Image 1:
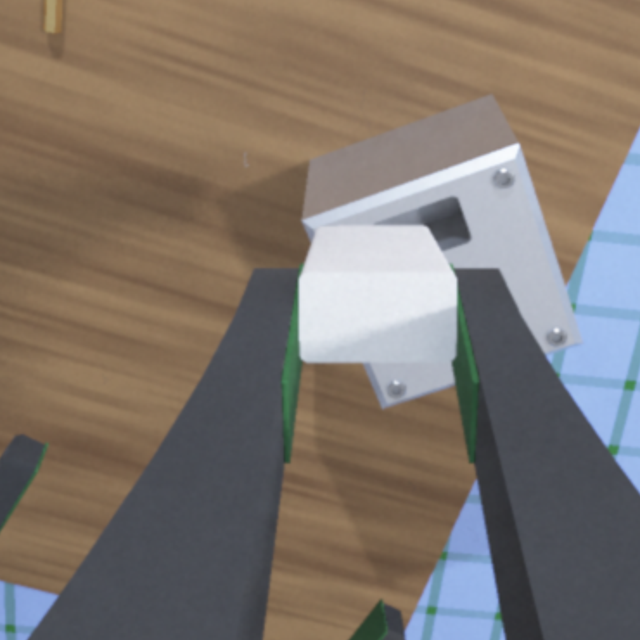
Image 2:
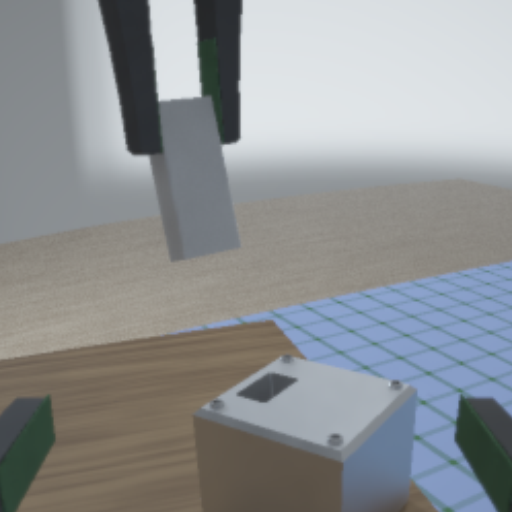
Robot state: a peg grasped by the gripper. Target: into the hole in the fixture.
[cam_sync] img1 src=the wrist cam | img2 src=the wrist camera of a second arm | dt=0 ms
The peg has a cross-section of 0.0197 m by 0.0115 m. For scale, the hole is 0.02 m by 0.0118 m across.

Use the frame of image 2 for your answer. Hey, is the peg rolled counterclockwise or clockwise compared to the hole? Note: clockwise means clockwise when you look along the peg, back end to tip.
clockwise
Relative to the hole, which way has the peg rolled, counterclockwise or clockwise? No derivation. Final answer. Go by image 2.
clockwise
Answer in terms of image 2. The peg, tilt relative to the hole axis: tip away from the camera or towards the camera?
towards
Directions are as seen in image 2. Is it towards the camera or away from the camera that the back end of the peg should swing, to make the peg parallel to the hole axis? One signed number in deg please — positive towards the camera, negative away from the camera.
+13
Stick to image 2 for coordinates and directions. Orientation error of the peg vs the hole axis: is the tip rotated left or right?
right
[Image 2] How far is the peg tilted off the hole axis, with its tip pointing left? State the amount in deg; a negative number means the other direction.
-8
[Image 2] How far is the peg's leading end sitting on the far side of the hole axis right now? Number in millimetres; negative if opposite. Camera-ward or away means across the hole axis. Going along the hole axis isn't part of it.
+4.7
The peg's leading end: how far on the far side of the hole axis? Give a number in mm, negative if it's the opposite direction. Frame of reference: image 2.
+4.7
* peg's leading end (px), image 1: (372,258)
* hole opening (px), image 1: (422,232)
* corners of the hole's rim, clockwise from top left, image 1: (370,224), (456,194), (473,241), (388,270)
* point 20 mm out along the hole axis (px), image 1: (428,270)
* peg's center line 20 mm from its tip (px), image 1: (374,279)
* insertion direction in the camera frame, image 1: [-0.01, -0.39, 0.92]
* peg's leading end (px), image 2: (206,254)
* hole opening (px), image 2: (267,386)
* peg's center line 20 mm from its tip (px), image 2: (192,190)
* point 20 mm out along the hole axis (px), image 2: (265,328)
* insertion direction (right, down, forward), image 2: [0.05, 0.90, 0.43]
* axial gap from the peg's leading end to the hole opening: 43.1 mm
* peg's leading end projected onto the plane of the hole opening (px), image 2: (215,383)
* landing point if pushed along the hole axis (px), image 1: (368,178)
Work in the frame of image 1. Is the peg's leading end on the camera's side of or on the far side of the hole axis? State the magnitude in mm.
14.1 mm to the camera's side
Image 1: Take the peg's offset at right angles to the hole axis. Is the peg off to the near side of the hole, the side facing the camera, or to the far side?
near
